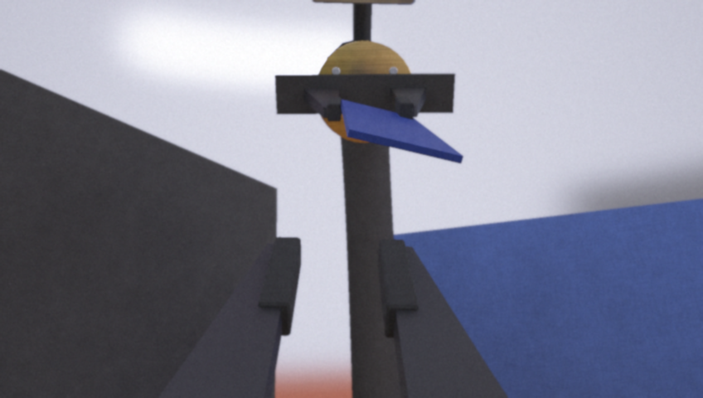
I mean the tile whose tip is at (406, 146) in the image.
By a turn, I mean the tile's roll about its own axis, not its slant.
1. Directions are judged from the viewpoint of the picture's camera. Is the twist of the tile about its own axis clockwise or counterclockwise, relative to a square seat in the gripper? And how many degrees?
clockwise, 14°
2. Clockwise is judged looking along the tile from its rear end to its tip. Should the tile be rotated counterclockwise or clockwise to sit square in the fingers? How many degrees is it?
clockwise, 14°
